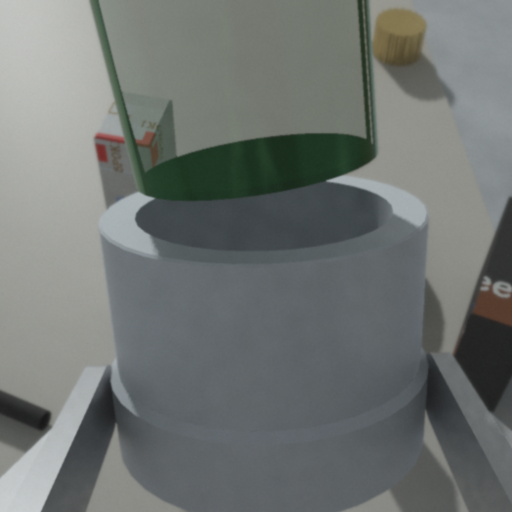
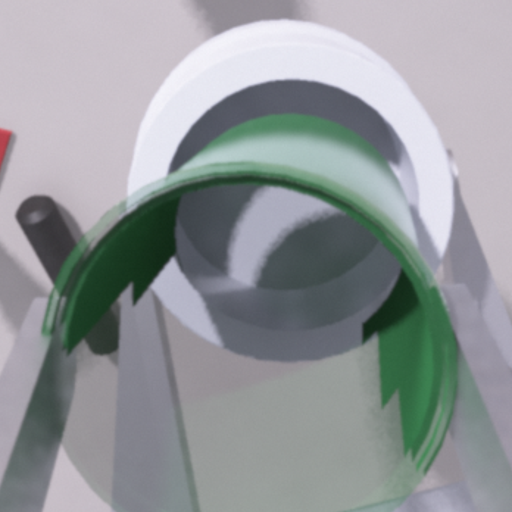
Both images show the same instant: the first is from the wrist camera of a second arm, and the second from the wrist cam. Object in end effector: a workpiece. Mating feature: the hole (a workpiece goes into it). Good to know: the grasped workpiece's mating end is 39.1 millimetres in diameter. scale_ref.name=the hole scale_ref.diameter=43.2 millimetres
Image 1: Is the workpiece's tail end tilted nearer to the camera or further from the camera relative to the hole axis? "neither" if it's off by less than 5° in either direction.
neither
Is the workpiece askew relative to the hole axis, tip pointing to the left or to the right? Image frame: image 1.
Right
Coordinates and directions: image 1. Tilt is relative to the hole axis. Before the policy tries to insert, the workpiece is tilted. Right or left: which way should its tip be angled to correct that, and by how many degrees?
Left, 7 degrees
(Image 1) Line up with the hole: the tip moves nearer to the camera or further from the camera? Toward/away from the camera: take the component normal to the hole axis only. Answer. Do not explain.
Further
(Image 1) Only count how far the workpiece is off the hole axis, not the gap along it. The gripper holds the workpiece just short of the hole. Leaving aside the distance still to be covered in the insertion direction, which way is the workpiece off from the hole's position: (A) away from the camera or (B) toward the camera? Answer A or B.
B
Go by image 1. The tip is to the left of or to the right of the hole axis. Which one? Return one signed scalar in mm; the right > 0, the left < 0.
-0.9
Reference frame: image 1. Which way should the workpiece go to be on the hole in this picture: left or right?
right
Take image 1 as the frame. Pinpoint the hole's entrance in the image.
[264, 209]
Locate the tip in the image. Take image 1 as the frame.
[257, 165]
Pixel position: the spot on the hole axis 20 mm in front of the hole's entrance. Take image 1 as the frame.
[259, 84]
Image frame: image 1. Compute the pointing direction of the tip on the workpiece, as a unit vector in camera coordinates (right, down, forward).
[0.14, 0.89, 0.43]
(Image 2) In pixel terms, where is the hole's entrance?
[291, 208]
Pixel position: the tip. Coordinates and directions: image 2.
[290, 234]
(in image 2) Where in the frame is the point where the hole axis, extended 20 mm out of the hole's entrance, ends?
[297, 235]
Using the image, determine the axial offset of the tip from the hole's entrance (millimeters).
8.0 mm
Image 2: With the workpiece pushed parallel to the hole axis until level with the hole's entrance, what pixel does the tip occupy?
[288, 223]
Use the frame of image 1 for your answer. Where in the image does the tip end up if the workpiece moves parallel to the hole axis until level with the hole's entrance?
[259, 213]
